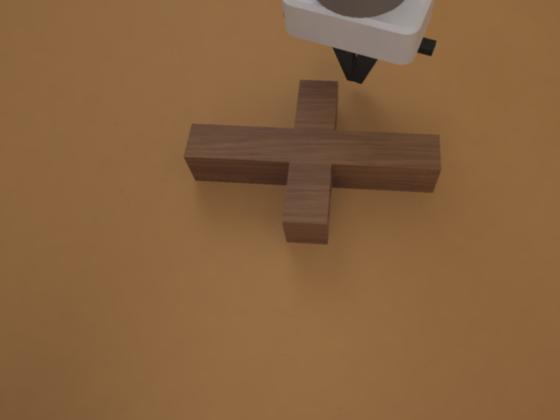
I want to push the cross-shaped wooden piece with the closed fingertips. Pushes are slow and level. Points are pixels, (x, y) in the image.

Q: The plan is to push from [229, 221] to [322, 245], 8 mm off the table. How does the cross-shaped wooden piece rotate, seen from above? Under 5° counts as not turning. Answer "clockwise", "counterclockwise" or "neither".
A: counterclockwise

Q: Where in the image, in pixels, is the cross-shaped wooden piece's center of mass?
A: [313, 158]

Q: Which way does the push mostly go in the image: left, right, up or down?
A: right
